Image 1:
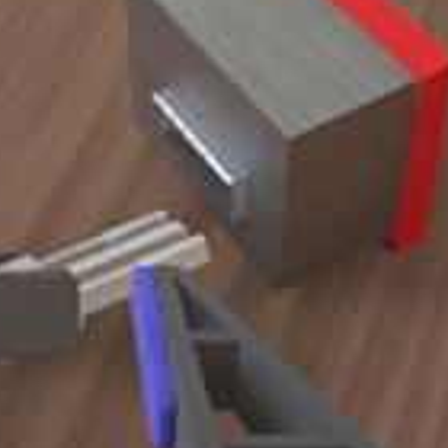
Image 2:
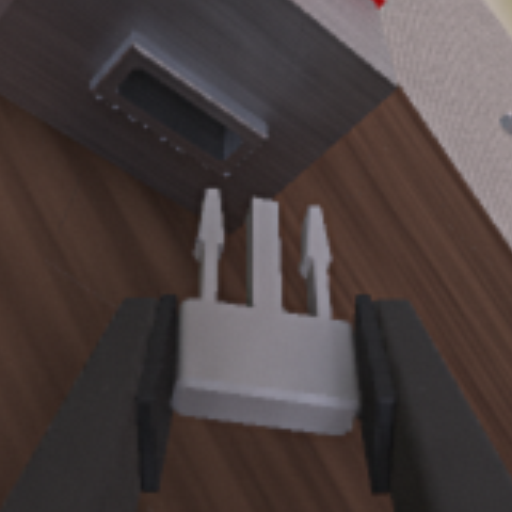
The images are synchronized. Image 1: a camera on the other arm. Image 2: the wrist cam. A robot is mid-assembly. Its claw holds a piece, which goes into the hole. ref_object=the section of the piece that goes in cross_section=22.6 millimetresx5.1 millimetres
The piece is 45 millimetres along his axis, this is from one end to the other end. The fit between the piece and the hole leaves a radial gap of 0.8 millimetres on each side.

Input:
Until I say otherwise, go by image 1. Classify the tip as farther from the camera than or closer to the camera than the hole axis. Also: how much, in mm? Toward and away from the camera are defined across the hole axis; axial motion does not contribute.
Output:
11.1 mm closer
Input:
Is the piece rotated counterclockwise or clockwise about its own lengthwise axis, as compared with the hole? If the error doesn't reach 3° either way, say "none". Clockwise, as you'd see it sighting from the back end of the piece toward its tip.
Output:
Counterclockwise
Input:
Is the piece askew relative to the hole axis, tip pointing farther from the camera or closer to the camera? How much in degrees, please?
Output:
2° closer
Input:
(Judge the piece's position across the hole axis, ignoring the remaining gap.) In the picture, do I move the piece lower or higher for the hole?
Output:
Move it higher in the picture.
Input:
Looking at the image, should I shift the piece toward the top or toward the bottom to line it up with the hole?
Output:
Shift it toward the top of the image.
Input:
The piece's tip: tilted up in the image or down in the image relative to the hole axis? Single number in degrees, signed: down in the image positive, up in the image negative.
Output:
+2
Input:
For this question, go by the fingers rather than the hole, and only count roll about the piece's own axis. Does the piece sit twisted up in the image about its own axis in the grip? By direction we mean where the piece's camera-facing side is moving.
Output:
No
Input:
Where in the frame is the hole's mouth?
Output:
[190, 157]
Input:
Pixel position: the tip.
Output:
[185, 235]
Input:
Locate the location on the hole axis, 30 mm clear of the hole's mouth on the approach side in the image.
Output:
[63, 215]
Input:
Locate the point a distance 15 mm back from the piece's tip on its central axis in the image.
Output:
[117, 264]
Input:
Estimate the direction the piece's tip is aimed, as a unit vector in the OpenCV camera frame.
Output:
[0.90, -0.36, 0.24]
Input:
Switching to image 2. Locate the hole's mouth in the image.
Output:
[181, 116]
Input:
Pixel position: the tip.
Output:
[261, 209]
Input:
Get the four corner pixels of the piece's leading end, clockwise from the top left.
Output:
[206, 187], [321, 207], [313, 229], [201, 210]
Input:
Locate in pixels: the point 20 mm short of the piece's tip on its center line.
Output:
[263, 288]
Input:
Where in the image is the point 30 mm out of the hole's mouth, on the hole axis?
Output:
[179, 231]
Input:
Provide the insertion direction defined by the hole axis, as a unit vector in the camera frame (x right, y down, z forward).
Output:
[-0.04, -0.72, 0.70]
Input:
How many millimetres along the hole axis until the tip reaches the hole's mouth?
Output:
12.1 mm
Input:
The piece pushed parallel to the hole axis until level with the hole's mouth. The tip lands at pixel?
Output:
[258, 165]
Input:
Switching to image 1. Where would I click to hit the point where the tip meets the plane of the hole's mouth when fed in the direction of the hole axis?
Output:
[237, 210]
